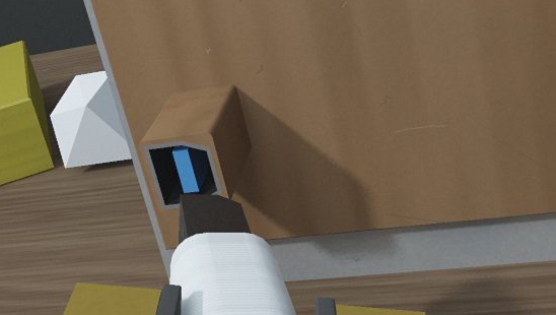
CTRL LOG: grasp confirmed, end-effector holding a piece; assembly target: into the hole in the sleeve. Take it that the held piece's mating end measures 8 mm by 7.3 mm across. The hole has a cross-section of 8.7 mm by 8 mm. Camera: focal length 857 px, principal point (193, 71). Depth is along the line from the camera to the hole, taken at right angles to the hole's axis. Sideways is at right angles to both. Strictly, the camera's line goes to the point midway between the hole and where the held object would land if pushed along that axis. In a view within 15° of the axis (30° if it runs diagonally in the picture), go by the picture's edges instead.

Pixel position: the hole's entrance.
(184, 174)
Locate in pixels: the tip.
(209, 224)
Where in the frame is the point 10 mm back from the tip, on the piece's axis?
(219, 266)
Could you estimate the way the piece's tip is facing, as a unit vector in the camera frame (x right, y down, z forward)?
[-0.09, -0.28, 0.96]
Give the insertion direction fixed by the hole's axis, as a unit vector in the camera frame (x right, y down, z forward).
[0.24, -0.37, 0.90]
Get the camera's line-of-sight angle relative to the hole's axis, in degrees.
32°
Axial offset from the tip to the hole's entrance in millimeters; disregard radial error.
14 mm
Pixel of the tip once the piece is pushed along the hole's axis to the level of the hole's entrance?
(231, 170)
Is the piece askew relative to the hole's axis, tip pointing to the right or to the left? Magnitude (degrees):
left, 15°
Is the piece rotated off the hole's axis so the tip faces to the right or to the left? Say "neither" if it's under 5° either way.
left
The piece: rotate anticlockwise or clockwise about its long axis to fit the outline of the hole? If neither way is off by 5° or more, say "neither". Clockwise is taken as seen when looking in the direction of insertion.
anticlockwise
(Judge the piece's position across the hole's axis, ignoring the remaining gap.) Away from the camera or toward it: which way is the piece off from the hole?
toward
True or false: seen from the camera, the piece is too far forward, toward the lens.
True
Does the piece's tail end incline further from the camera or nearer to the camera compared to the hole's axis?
nearer
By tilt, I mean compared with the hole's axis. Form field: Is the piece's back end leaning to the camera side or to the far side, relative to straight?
The back end leans 13° to the camera side.
